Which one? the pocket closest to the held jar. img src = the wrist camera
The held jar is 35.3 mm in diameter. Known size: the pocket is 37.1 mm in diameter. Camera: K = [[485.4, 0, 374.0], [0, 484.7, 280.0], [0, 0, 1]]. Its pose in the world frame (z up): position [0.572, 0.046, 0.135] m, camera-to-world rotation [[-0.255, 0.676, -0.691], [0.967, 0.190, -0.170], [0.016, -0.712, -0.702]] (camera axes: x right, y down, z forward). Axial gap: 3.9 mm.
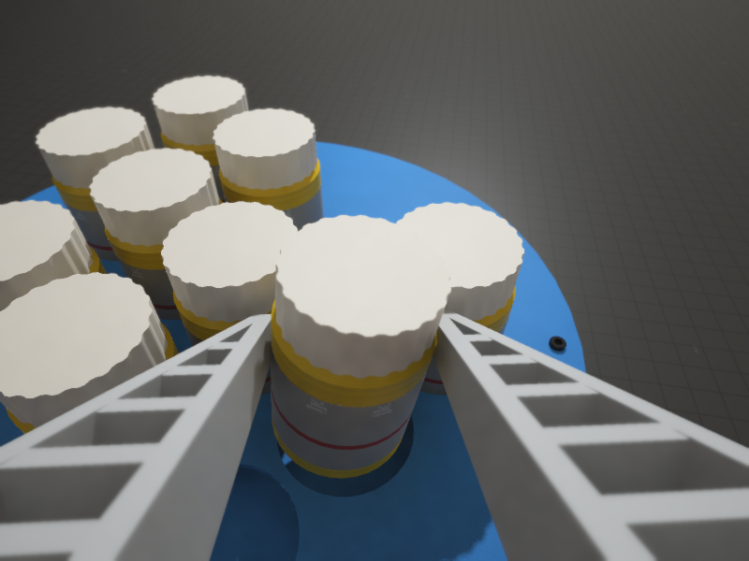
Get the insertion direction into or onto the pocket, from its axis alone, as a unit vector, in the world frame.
[0.00, 0.00, -1.00]

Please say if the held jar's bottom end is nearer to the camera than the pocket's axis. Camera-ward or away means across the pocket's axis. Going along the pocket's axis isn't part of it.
No

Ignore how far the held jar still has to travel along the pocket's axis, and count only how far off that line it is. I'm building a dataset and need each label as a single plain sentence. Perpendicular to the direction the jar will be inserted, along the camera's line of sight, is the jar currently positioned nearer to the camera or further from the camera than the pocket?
It is positioned further from the camera.

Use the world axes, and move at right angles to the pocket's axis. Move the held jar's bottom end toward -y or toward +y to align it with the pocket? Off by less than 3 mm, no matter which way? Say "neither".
neither

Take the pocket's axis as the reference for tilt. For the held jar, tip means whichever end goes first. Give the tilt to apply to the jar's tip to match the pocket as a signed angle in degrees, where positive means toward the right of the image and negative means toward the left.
+7.3°

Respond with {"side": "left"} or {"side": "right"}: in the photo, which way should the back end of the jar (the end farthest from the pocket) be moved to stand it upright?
{"side": "left"}

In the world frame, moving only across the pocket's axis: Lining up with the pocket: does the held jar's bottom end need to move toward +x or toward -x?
+x
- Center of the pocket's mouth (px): (345, 427)
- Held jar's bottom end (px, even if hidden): (339, 416)
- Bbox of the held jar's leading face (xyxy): [279, 368, 396, 473]
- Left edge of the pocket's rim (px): (276, 433)
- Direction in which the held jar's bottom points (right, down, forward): [-0.14, 0.71, 0.69]
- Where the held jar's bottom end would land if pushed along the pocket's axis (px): (339, 423)
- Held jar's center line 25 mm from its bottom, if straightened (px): (335, 360)
